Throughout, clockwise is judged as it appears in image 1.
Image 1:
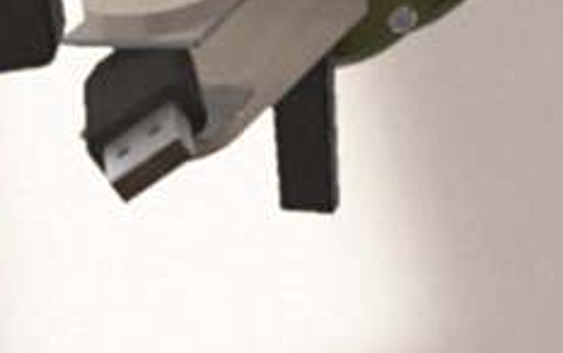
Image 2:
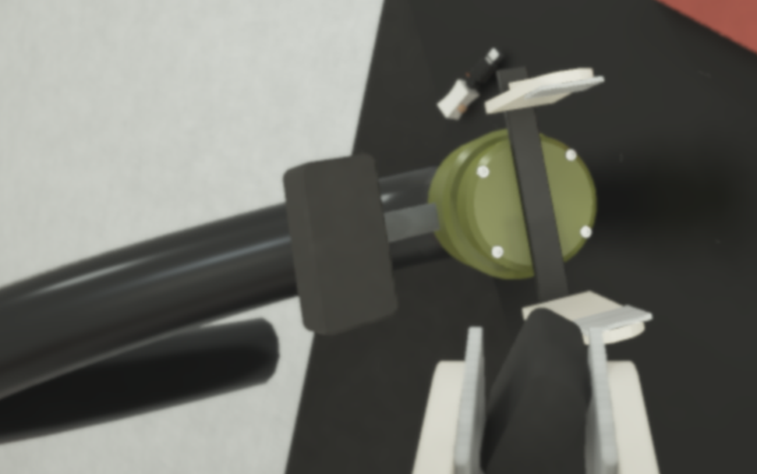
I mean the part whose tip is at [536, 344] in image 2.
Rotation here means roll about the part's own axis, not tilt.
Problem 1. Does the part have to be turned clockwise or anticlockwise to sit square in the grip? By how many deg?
clockwise, 27°
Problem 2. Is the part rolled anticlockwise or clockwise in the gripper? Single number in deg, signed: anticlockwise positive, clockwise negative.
27
